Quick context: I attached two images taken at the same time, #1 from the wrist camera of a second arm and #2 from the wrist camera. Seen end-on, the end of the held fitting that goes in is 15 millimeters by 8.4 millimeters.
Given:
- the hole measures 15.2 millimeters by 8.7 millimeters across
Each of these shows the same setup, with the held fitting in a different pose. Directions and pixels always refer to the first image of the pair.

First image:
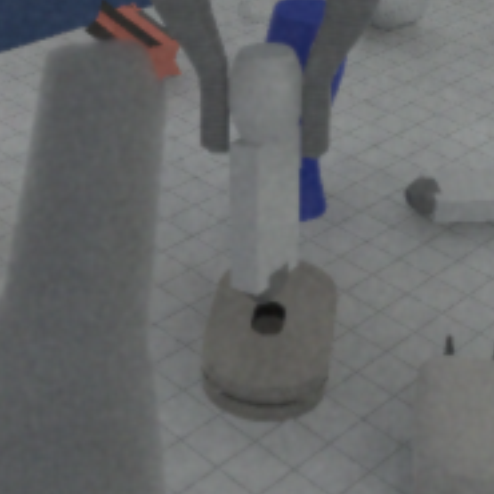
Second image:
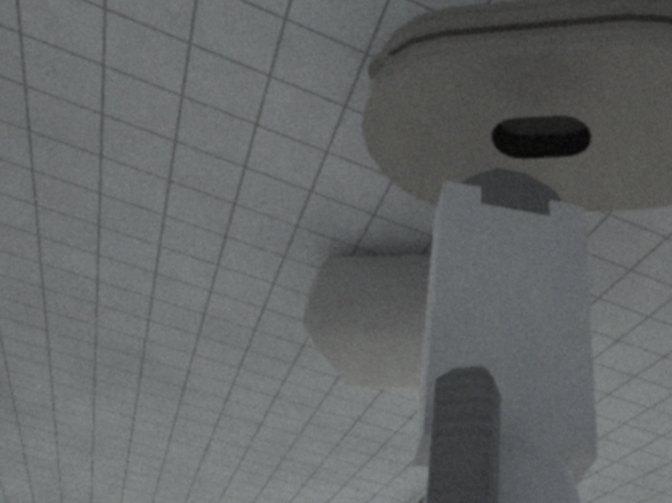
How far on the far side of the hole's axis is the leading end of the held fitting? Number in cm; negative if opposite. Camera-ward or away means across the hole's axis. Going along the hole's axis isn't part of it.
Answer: -0.34
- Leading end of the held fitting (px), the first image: (265, 297)
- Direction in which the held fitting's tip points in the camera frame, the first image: [0.00, 0.90, 0.44]

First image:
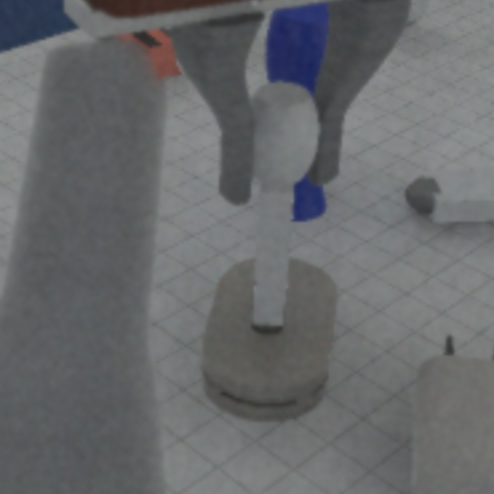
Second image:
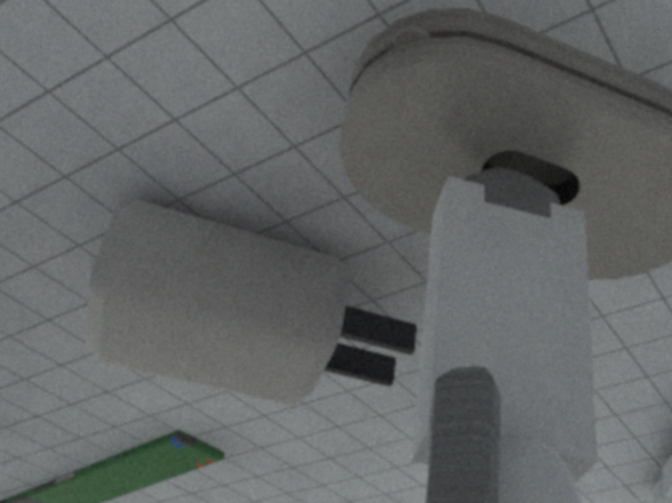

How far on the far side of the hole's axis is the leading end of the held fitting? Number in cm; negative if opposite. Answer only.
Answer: -0.35
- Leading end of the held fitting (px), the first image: (267, 321)
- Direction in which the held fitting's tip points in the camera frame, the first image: [-0.05, 0.83, 0.56]

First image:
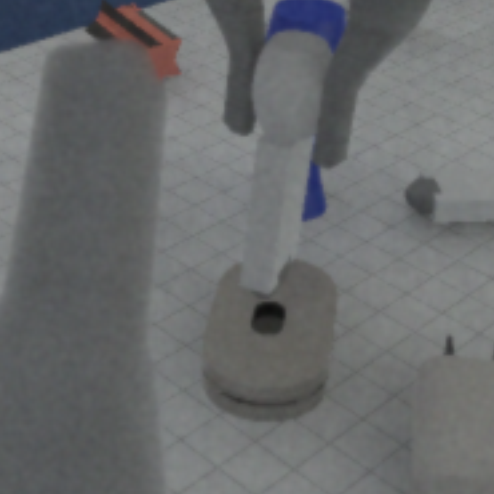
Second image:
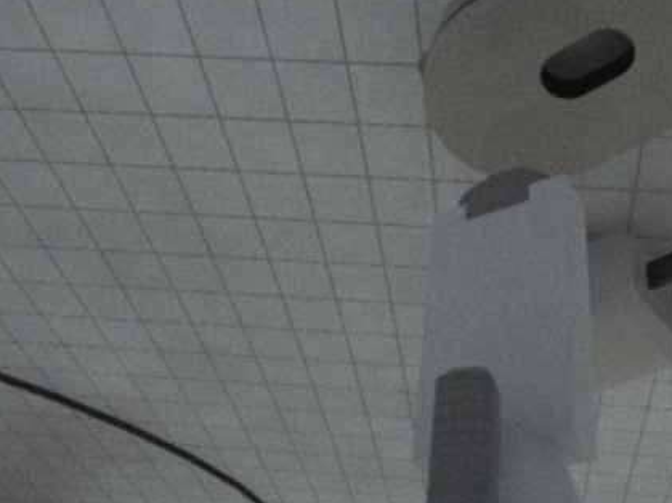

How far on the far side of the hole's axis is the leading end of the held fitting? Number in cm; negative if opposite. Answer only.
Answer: -1.26
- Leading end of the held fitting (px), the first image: (265, 291)
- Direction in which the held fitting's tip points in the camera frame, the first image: [-0.11, 0.84, 0.53]
